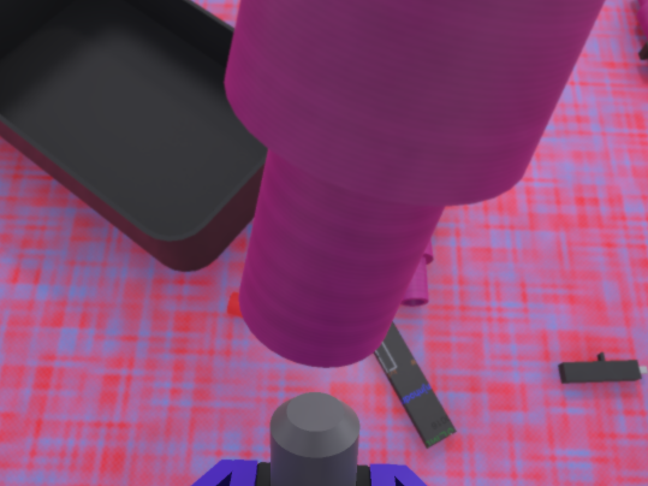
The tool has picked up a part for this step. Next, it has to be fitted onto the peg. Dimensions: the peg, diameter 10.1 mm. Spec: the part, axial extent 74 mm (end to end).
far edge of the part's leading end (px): [320, 254]
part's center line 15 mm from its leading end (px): [353, 186]
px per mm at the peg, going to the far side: 6.2
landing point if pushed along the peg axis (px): [311, 426]

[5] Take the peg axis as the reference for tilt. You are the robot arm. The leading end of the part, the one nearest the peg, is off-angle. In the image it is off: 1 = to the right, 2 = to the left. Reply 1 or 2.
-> 2

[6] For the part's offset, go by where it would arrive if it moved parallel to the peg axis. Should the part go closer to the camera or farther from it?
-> Farther

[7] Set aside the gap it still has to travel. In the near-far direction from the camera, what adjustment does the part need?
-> Move it farther from the camera.

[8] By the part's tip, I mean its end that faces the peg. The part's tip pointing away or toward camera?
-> away

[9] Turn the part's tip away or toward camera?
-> toward
